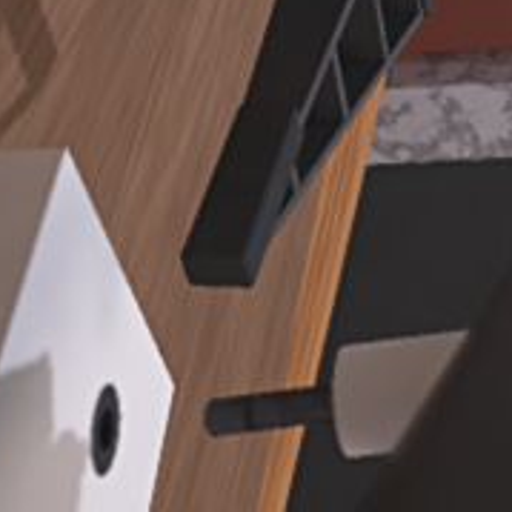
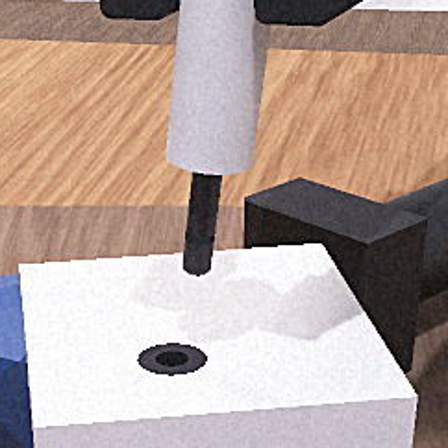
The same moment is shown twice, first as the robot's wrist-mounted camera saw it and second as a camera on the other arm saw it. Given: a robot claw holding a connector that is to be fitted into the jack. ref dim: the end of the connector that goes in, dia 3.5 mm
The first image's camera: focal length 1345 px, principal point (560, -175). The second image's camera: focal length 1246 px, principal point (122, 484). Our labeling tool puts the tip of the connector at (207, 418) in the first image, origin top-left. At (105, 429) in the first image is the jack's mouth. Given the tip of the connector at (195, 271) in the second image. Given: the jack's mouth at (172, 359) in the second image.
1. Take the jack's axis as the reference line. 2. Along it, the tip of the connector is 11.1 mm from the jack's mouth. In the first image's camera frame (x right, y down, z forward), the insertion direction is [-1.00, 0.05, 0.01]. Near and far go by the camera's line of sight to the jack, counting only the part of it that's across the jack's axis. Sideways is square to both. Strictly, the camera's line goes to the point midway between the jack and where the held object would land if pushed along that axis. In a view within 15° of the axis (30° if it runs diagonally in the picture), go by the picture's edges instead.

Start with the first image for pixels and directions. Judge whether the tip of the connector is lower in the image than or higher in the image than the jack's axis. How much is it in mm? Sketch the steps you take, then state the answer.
Tip at (207, 418), jack at (105, 429)
Gap along the axis ≈ 11.1 mm
Pushed straight in, it lands at (94, 424)
Its miss has a component of 5.8 px up in the image
Scale that way ≈ 11.09 px/mm
Offset = 5.8 / 11.09 = 0.5 mm
So: 0.5 mm higher
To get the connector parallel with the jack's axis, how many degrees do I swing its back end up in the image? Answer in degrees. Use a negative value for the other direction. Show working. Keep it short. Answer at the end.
Tip at (207, 418)
20 mm back along its center line: (407, 393)
If it were straight, that would be at (411, 408)
The difference has a component of 15.3 px up in the image
At about 11.15 px/mm, that's 15.3 / 11.15 = 1.4 mm
Its back end leans asin(1.4 / 20) = 4° that way, so its tip points down in the image
So: -4
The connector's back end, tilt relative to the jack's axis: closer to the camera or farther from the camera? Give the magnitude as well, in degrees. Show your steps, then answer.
Tip at (207, 418)
20 mm back along its center line: (407, 393)
If it were straight, that would be at (411, 408)
The difference has a component of 2.2 px closer to the camera
At about 1.36 px/mm, that's 2.2 / 1.36 = 1.6 mm
Its back end leans asin(1.6 / 20) = 5° that way, so its tip points farther from the camera
So: 5° closer
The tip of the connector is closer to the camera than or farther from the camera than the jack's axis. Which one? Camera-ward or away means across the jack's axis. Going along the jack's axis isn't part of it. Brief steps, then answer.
The first image: tip at (207, 418), jack at (105, 429)
The second image: tip at (195, 271), jack at (172, 359)
Let g be the gap along the axis, d the offset away from the first image's camera, and s the offset downward in the first image
s ≈ -0.5 mm
In the first image it looks 9.4 mm out along the axis: 0.95 g + 0.32 d = 9.4
In the second image it looks 2.9 mm across the axis (right is positive): -0.82 d - 0.58 s = 2.9
Solving: g = 11.0 mm, d = -3.2 mm
So: closer
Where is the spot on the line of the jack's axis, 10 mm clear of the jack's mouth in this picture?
(205, 424)
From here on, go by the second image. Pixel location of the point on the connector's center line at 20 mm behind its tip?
(215, 107)
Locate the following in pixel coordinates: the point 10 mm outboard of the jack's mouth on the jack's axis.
(171, 285)
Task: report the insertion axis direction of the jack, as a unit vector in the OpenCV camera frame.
[0.03, 0.84, 0.55]
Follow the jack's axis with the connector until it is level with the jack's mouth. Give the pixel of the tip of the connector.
(195, 353)
